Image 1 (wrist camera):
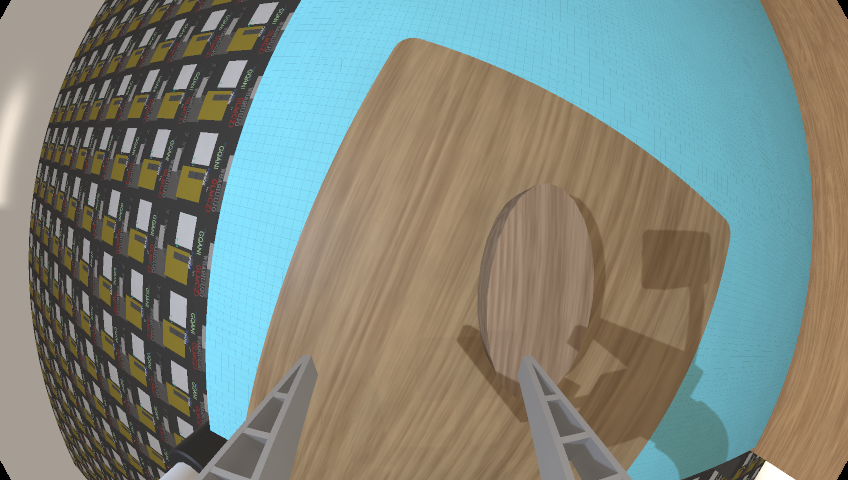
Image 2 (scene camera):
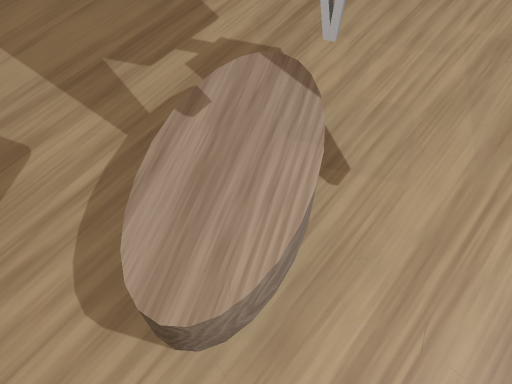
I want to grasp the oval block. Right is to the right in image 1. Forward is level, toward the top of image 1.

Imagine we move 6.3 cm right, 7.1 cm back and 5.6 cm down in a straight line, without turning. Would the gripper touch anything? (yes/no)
no
